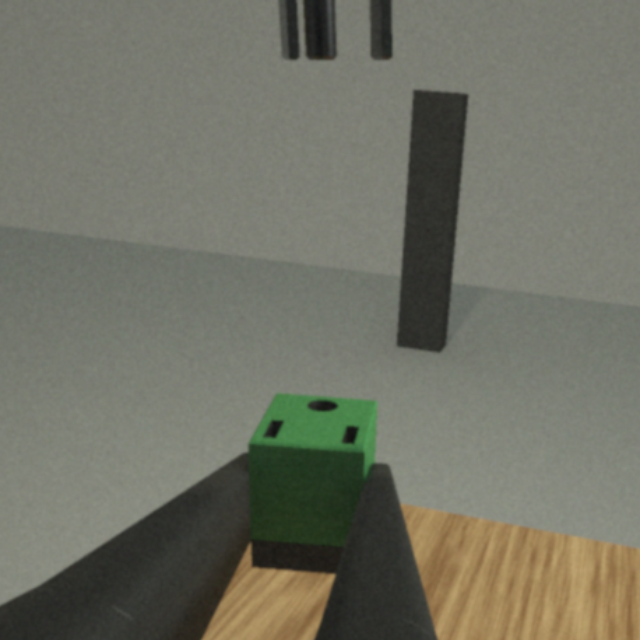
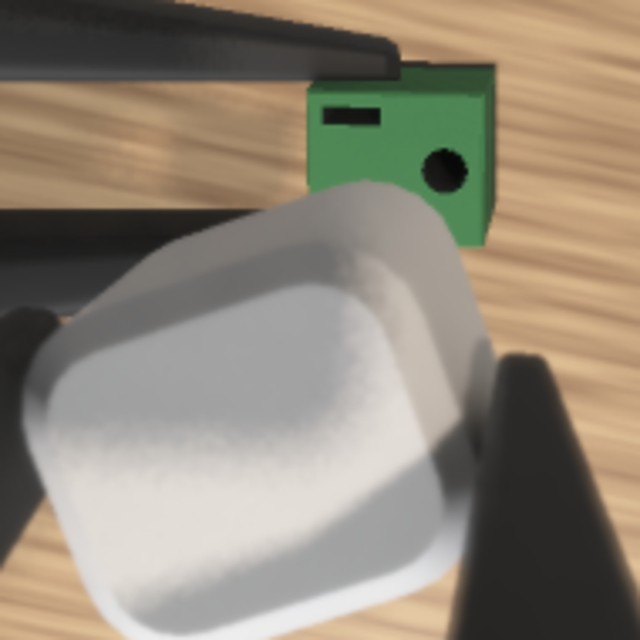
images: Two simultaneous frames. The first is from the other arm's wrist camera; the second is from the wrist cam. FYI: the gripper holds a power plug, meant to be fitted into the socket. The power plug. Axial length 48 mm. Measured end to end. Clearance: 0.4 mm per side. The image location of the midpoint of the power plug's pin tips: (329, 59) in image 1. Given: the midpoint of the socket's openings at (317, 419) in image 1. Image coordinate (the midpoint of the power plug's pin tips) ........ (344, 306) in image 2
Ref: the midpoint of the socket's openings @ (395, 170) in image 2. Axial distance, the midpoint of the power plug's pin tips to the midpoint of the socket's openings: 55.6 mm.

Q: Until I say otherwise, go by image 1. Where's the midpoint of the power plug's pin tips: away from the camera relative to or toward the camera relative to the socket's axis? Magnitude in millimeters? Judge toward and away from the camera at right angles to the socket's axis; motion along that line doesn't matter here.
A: 1.5 mm away
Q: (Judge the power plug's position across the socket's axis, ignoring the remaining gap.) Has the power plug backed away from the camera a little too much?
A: Yes
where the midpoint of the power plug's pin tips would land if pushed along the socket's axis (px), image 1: (324, 415)
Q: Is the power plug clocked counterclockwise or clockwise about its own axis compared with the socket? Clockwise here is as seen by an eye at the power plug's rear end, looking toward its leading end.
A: counterclockwise
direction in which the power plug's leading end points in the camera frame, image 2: [0.06, -0.17, 0.98]
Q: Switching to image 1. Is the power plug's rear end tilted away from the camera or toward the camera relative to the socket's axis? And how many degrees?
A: 1° away
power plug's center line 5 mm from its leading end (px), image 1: (327, 20)
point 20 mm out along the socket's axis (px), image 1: (318, 304)
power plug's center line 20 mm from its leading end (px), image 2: (310, 360)
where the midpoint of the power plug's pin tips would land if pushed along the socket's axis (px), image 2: (409, 178)
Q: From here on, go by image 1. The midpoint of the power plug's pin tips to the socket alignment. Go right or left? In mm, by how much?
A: 1.2 mm left
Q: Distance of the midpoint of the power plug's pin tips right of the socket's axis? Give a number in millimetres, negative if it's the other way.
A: 1.2
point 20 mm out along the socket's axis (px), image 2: (374, 208)
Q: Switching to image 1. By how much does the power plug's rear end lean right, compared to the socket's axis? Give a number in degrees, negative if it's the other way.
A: -3
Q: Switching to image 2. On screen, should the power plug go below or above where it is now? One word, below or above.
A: above
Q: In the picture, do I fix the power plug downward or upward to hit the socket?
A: Fix it upward in the picture.
